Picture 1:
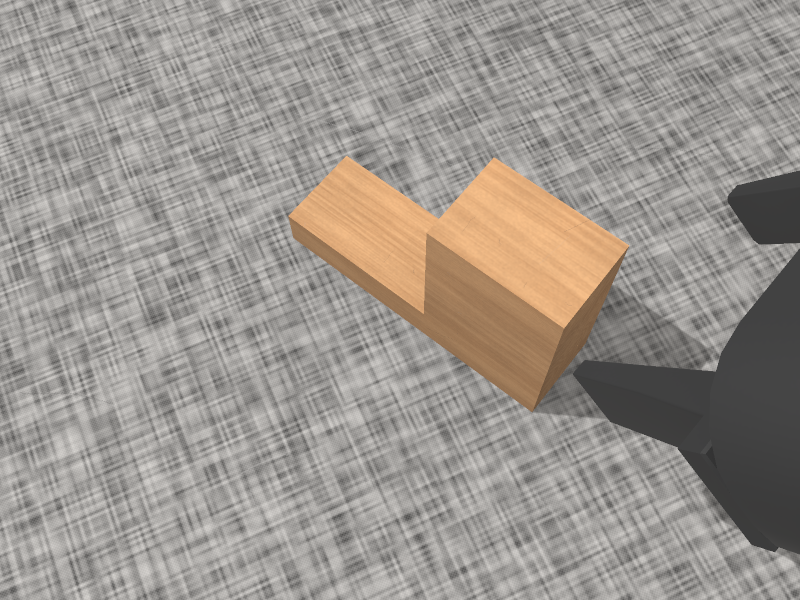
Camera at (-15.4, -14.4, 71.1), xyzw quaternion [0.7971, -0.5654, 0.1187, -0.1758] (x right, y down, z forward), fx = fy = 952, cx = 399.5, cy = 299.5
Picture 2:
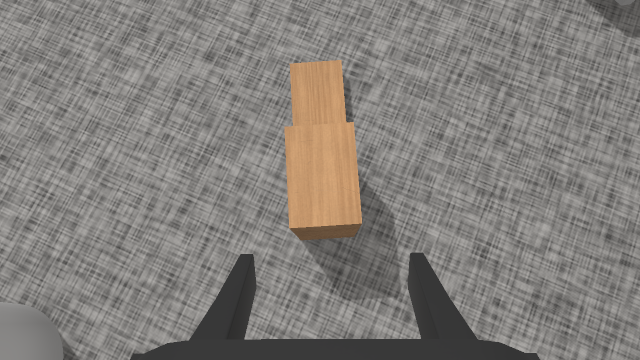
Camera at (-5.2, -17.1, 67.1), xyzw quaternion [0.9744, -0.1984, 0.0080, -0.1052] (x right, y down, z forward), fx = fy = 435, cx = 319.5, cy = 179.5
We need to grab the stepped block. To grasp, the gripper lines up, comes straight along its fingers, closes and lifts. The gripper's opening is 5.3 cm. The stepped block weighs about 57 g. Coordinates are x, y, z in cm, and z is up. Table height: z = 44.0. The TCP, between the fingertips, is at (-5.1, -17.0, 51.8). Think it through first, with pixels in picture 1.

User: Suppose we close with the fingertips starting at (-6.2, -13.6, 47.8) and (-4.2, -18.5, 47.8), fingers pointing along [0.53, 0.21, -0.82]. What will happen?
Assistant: Open fingertips: (496, 358) and (698, 350)
Their height above the table: 3.8 cm
Way in: clear.
The fingers overlap it by 1.5 cm from their tips.
They meet a corner or a slope.
That's too steep for friction to hold.
Answer: It slips out as the fingers close.
